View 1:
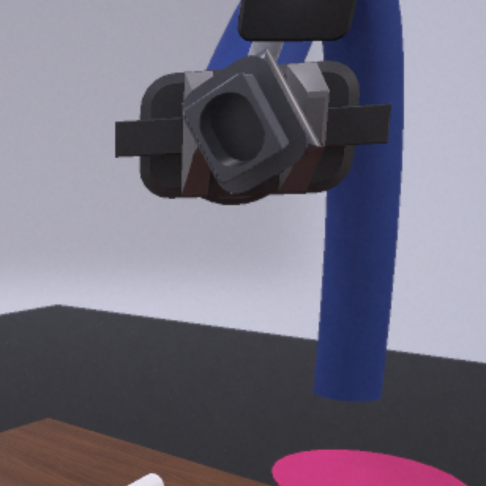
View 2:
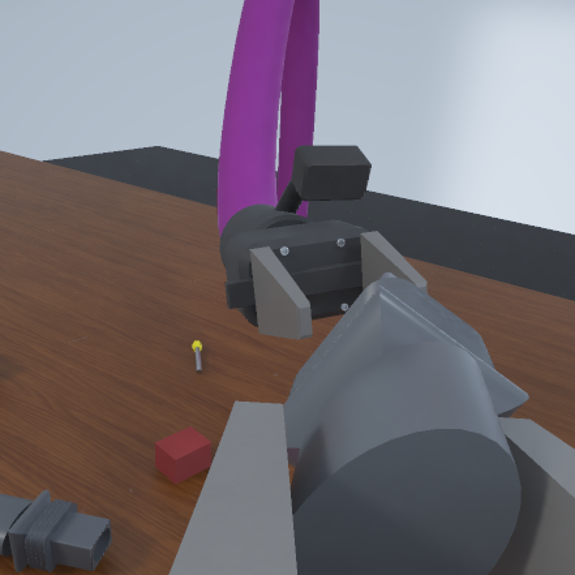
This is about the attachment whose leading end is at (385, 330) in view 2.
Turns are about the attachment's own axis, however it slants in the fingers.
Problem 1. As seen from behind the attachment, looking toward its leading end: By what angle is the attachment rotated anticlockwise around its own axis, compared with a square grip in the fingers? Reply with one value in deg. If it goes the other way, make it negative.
-30
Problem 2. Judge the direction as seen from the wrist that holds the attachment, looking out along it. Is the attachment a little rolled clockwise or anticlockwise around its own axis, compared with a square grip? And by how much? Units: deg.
30° clockwise
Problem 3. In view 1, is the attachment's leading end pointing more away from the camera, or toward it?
toward
